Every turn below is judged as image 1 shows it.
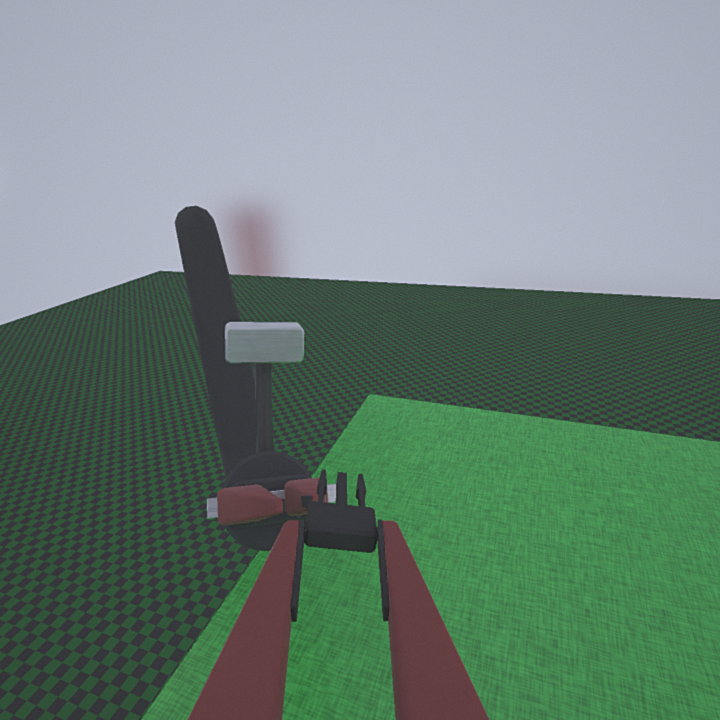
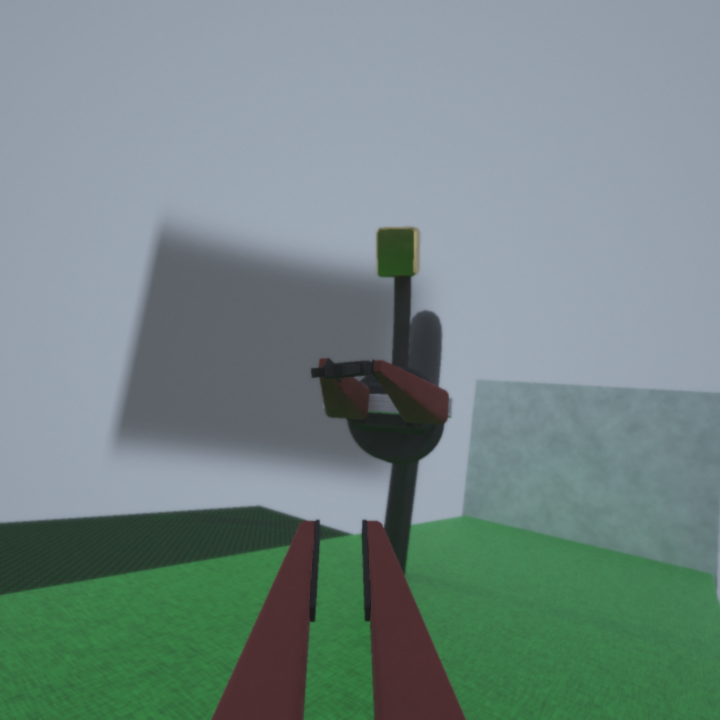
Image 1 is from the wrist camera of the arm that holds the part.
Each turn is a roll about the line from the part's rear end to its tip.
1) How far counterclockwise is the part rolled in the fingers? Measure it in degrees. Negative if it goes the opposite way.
-7
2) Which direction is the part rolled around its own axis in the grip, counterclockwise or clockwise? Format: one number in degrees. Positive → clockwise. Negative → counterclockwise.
7
